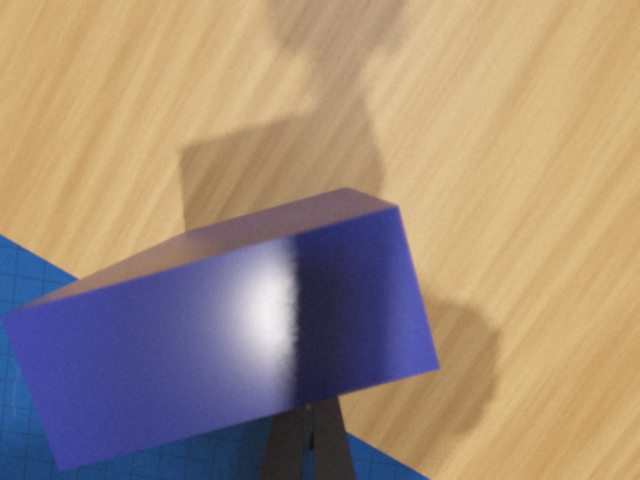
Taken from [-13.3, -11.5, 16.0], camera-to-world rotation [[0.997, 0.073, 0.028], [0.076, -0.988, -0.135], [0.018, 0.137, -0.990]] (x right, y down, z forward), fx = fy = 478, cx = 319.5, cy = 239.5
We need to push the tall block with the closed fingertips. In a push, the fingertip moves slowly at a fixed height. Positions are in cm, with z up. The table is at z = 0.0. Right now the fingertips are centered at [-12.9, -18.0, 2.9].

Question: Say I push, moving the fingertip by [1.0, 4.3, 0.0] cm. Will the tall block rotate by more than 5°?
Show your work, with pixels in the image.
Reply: The push goes from [308, 399] to [355, 255].
In the image, it goes mostly up.
The center of mass is at [260, 272]. Projected to the push's height, it's at [267, 257].
The push's line passes right of the center of mass.
Pushing up, right of the center of mass, turns it counterclockwise.
Answer: Yes.

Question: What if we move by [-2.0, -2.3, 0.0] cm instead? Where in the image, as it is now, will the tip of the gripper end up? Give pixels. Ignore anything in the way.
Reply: [237, 467]

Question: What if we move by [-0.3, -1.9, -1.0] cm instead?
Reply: [295, 439]
